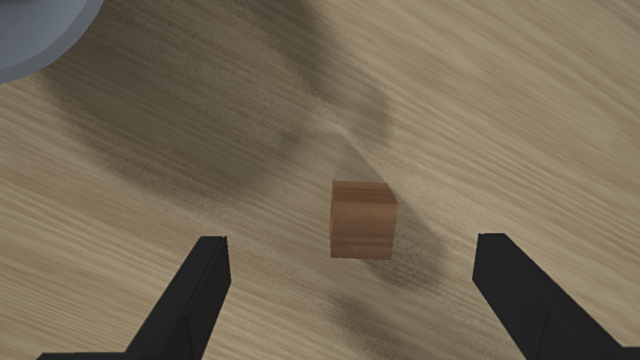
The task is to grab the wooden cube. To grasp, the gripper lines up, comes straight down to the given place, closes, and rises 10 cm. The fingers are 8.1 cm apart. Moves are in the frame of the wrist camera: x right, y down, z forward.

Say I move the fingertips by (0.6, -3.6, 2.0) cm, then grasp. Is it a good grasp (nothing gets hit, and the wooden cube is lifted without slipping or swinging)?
No

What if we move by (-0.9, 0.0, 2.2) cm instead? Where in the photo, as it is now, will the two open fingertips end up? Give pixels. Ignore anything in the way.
(219, 247) and (427, 245)

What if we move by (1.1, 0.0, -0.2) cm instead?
(261, 261) and (512, 258)
